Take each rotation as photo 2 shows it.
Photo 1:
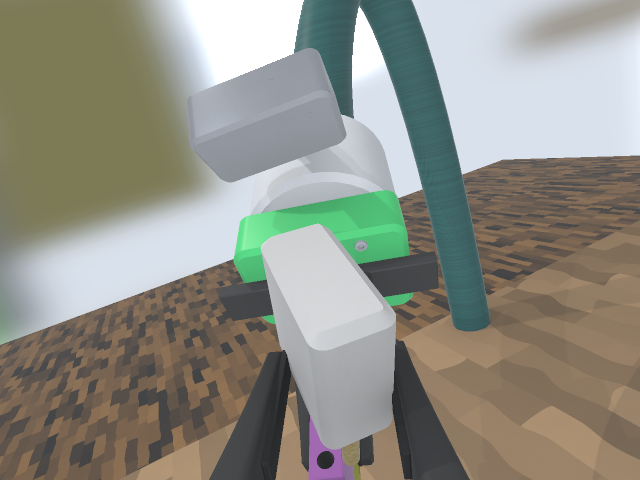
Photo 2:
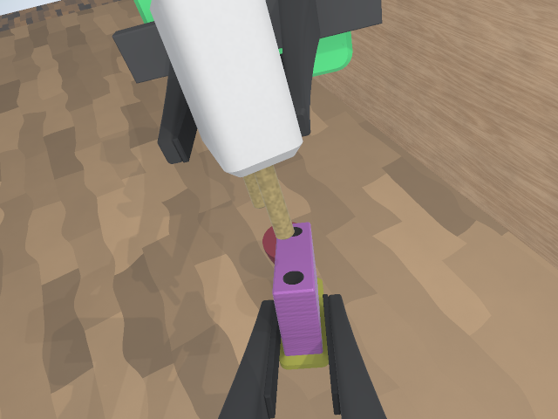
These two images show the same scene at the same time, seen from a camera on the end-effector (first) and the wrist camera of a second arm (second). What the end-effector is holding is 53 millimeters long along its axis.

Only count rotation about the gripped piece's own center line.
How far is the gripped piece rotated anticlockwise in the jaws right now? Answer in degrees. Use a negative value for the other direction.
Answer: 22
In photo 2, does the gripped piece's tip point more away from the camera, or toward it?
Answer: Away
